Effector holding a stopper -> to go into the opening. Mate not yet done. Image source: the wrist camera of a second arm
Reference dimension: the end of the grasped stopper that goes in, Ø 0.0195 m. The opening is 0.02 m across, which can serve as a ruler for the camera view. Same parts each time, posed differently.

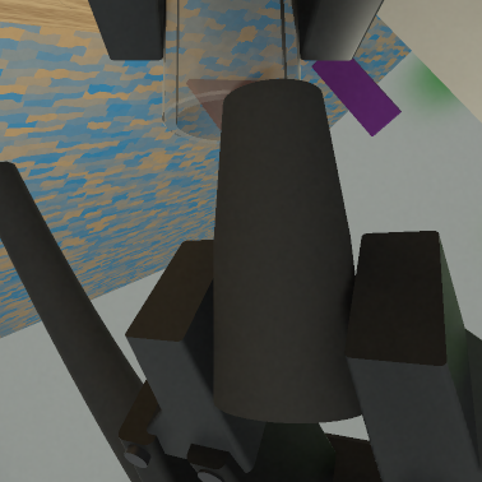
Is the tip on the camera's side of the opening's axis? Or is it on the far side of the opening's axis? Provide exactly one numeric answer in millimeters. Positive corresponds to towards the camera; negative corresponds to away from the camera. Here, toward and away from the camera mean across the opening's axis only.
8.8
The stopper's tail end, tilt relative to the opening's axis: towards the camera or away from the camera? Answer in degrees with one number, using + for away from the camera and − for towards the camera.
0
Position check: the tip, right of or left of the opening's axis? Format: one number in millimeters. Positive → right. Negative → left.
6.7
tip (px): (272, 101)
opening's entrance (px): (231, 122)

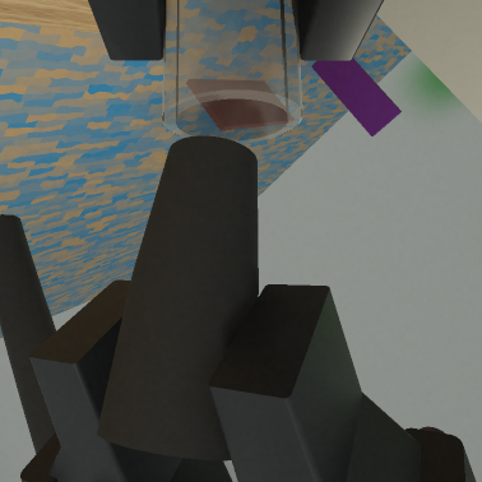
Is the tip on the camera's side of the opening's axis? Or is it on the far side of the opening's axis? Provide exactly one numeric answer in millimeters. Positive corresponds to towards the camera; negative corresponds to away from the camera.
1.0
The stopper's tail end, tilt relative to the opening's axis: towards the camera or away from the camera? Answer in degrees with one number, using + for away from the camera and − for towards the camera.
-10
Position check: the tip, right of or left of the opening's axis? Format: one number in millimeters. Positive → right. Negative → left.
-3.4
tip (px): (212, 158)
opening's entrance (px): (231, 122)

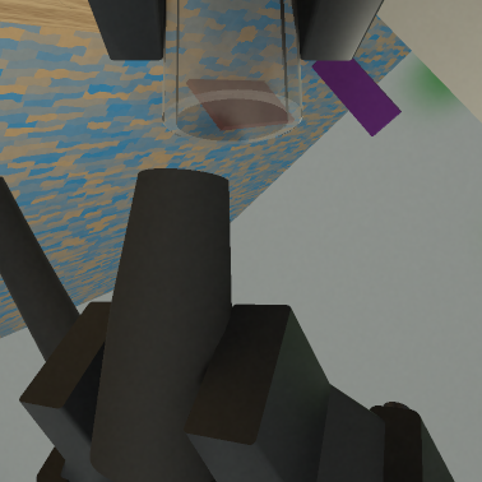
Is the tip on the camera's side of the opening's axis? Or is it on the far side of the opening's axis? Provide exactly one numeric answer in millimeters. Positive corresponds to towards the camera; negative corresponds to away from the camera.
1.9
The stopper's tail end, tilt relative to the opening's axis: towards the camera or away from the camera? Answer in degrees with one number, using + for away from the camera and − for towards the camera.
3
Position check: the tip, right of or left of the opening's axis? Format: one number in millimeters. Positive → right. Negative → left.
-8.4
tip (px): (183, 178)
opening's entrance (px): (231, 122)

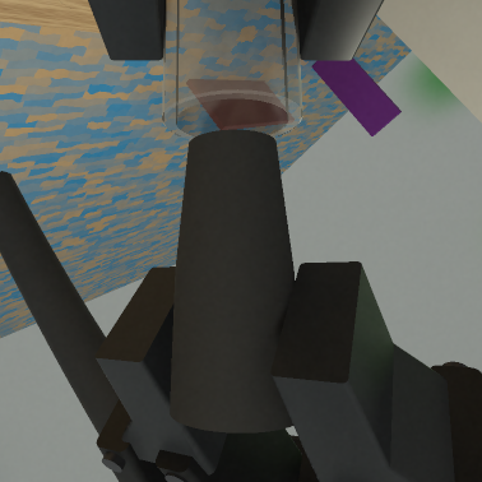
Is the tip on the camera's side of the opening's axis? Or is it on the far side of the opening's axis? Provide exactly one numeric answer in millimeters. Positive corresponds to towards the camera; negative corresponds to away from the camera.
0.0
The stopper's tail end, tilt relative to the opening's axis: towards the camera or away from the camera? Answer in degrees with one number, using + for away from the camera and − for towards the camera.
0
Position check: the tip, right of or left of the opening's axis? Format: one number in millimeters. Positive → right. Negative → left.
0.0
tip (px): (232, 145)
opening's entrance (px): (231, 122)

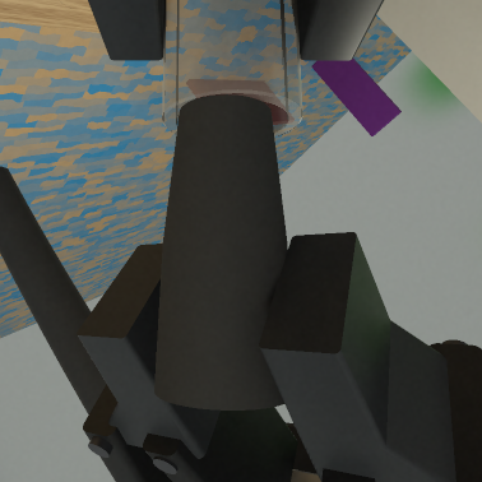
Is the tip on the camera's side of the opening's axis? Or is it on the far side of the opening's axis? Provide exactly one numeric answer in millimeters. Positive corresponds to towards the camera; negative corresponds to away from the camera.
4.6
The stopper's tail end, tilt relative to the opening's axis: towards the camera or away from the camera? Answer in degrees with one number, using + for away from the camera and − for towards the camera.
0
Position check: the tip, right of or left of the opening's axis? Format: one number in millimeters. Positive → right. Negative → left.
-1.2
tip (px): (225, 114)
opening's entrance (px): (231, 122)
